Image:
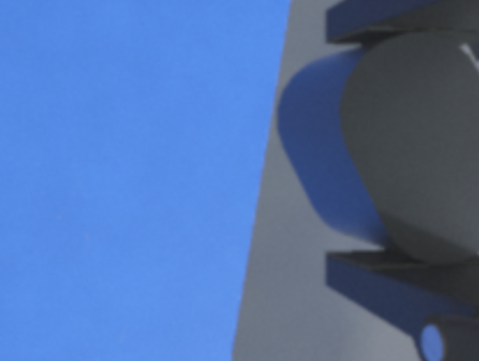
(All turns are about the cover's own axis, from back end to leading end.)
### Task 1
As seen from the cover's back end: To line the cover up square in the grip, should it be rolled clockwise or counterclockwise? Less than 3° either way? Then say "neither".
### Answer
Clockwise

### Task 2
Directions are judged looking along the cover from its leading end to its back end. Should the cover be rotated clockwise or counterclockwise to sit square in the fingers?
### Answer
Counterclockwise
